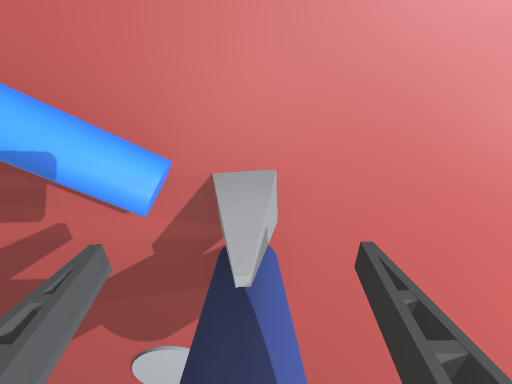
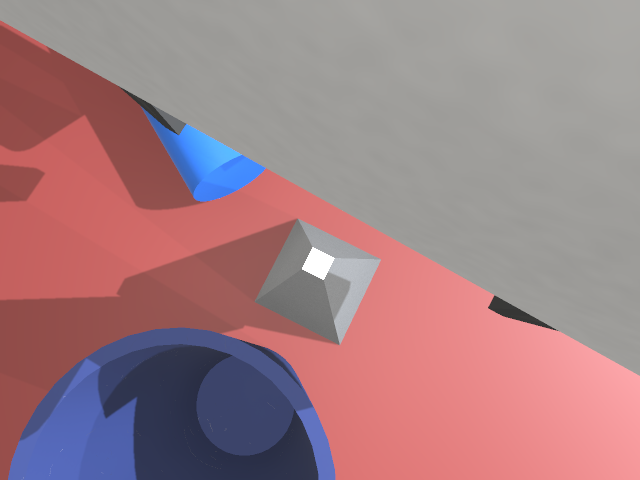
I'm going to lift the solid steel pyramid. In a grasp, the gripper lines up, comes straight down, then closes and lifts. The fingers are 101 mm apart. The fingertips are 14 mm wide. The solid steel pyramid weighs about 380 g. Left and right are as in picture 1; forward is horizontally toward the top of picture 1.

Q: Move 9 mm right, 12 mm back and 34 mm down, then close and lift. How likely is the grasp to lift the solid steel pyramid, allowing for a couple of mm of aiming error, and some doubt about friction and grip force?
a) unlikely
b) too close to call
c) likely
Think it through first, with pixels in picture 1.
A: Open fingertips: [161, 227] and [349, 226]
Their height above the table: 41 mm
Way in: clear.
The fingers overlap it by 30 mm from their tips.
Width at the pads: 21 mm
Once gripped, the pads press on it about 15° from head-on.
Weight: about 380 g
Center of mass: [245, 216], 6 mm horizontally from the middle of where it's gripped
The pads can hold that.
Answer: c

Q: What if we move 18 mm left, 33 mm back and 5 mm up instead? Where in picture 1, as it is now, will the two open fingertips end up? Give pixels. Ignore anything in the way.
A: [82, 318] and [306, 316]

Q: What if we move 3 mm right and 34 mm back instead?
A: [133, 310] and [348, 308]

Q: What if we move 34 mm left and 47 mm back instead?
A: [66, 327] and [270, 325]

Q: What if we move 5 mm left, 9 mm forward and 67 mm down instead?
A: [147, 165] and [314, 164]

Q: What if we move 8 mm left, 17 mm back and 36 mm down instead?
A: [133, 232] and [316, 230]

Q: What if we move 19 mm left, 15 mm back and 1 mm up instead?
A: [71, 285] and [307, 282]

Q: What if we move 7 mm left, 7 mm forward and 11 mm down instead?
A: [100, 226] and [335, 224]

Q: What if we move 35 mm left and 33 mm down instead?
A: [69, 211] and [267, 209]
